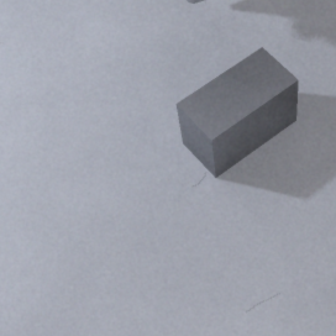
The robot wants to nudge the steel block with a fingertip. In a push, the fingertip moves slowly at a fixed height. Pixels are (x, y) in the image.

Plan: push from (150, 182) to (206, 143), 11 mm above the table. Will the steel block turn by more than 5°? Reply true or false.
false

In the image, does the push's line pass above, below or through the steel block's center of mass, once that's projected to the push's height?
Through it

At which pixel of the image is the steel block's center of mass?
(239, 112)

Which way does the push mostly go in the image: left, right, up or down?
right
